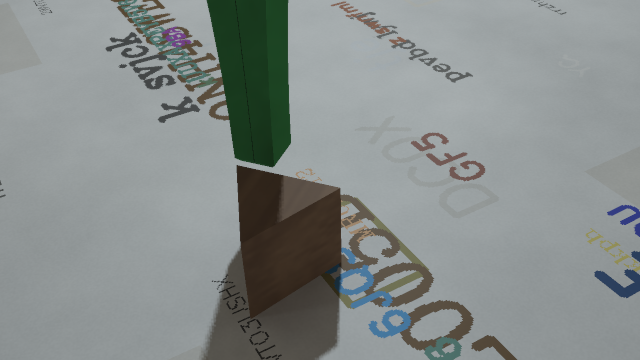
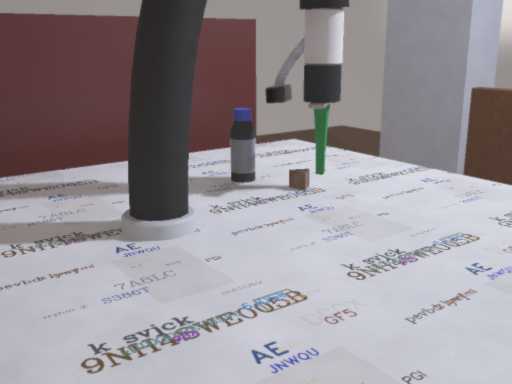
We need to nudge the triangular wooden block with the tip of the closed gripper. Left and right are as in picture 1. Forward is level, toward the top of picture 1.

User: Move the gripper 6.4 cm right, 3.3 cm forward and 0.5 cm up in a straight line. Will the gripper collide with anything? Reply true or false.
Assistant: false
